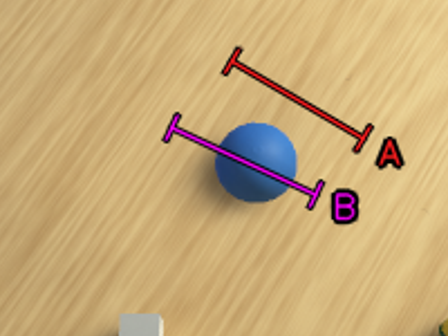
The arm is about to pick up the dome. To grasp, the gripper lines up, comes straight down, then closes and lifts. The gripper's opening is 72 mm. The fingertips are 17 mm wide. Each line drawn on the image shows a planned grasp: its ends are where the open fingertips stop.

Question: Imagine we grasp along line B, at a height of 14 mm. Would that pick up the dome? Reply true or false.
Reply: false
